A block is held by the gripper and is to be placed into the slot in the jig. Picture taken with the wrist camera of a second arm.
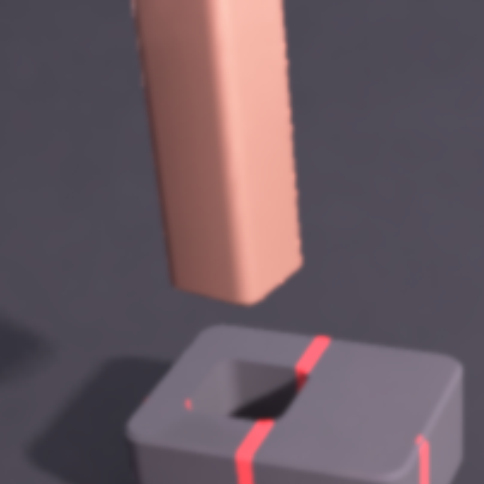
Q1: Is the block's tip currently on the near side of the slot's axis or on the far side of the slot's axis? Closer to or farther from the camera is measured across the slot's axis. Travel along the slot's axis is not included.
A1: near side
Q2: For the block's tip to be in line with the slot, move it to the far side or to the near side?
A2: far side
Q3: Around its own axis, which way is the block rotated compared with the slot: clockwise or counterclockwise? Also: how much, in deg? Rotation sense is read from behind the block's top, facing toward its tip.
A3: clockwise, 11°
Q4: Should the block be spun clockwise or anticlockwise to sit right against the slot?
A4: anticlockwise
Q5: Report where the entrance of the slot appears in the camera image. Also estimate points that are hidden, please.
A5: [248, 390]
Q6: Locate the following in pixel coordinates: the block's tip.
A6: [236, 276]
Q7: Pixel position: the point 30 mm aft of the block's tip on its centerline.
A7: [213, 64]
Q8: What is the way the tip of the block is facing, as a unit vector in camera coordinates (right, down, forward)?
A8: [0.06, 0.77, 0.63]
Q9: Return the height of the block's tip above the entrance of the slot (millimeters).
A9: 20.7 mm
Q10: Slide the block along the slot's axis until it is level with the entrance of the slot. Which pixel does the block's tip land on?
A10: [249, 402]
